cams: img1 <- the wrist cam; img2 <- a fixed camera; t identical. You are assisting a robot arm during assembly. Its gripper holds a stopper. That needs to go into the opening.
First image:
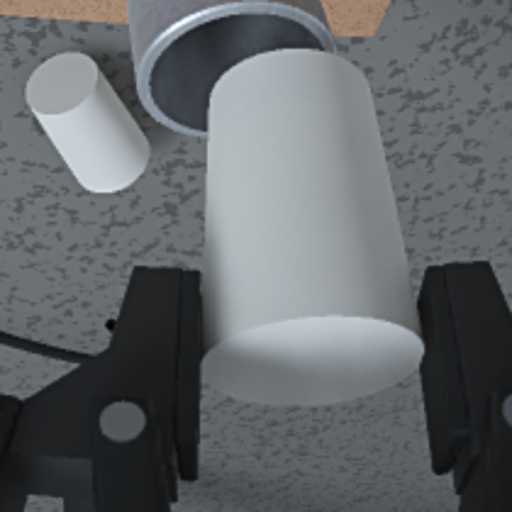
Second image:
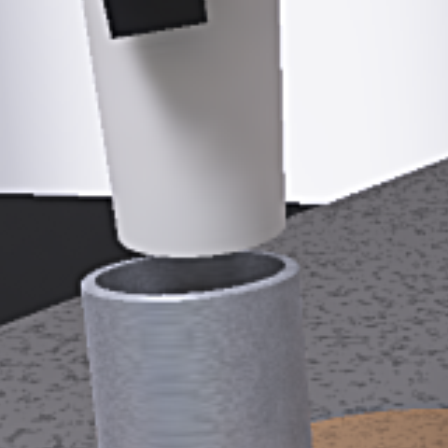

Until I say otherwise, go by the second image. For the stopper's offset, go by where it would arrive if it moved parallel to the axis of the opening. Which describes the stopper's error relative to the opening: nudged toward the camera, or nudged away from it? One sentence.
It's nudged away from the camera.

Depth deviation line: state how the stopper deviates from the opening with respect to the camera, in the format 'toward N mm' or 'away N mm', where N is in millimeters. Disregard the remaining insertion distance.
away 7 mm

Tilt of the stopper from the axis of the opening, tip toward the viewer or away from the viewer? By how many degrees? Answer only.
7.9° away
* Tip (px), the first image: (290, 103)
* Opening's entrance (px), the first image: (238, 76)
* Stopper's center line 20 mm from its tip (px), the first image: (300, 219)
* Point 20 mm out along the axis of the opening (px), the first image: (264, 188)
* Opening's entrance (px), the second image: (190, 271)
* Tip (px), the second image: (202, 228)
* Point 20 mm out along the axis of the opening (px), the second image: (177, 125)
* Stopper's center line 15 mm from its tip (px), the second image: (193, 123)
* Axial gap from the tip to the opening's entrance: 5 mm
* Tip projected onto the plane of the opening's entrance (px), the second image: (205, 260)
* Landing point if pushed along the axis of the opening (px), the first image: (284, 80)

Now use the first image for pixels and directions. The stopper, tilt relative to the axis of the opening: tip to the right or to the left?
Right

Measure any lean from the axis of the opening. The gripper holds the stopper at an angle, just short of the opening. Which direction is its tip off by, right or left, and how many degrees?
Right, 7.8 degrees

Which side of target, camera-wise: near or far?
Far.

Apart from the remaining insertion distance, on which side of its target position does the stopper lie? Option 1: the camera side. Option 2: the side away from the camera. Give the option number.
2
